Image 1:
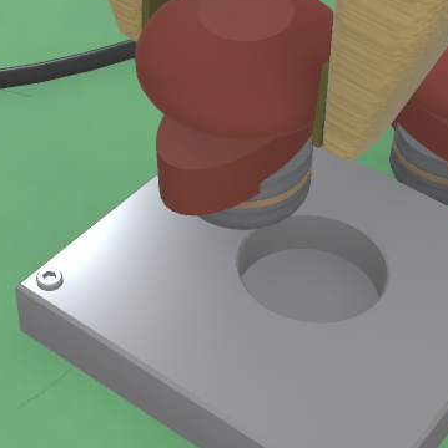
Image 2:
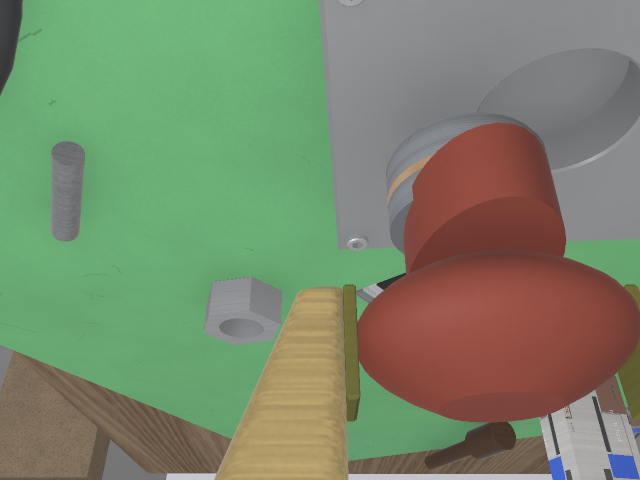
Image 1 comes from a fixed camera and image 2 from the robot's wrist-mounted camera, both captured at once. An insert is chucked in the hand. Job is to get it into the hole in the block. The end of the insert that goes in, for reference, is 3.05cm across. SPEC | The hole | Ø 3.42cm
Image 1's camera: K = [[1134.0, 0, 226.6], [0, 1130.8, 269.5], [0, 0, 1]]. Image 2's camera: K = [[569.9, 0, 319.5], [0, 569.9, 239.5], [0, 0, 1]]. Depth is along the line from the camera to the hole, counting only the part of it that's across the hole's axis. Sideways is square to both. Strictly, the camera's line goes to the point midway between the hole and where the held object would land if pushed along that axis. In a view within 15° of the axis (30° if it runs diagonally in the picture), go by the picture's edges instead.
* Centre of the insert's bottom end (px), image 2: (462, 163)
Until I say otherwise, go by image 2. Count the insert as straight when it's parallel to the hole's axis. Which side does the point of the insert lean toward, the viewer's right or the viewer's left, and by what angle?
The viewer's right, 2°
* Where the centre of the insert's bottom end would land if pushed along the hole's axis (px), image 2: (455, 121)
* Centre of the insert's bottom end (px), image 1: (243, 183)
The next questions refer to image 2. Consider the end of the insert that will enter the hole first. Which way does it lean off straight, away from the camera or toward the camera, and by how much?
Toward the camera, 4°
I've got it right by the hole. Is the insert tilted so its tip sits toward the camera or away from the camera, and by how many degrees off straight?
Tip toward the camera, 4°
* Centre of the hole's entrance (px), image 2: (557, 119)
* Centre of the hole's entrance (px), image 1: (313, 264)
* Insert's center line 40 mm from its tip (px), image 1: (245, 43)
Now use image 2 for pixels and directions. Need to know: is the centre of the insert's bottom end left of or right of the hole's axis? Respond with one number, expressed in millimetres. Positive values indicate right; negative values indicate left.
-19.6
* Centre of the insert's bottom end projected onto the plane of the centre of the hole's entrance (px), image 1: (240, 221)
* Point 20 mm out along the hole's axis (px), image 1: (322, 200)
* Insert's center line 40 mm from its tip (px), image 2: (492, 359)
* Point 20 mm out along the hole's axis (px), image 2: (582, 194)
